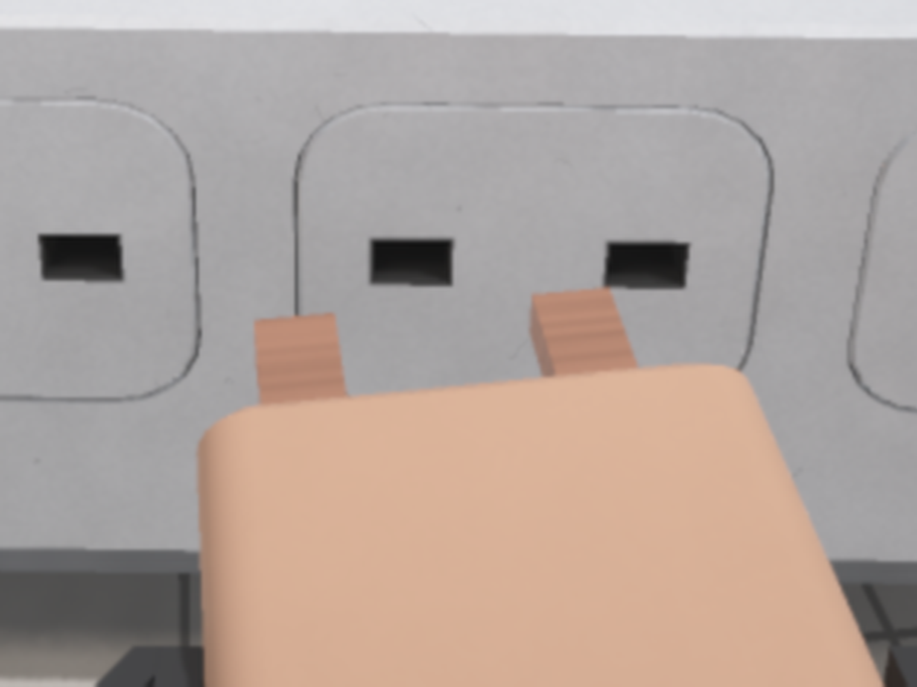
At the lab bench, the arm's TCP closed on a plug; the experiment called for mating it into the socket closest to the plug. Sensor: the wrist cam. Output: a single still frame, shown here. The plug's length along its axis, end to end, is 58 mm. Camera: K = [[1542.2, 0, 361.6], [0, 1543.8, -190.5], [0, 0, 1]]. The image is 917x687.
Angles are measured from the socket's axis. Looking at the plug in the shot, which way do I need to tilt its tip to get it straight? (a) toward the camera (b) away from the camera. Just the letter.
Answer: b
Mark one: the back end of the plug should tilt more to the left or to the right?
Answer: left
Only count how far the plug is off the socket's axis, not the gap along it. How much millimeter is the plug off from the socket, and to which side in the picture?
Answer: 9 mm to the left
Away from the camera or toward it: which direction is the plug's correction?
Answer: Away from the camera.
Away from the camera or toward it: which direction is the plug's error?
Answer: Toward the camera.
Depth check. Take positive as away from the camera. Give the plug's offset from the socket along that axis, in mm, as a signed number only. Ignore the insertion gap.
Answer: -12
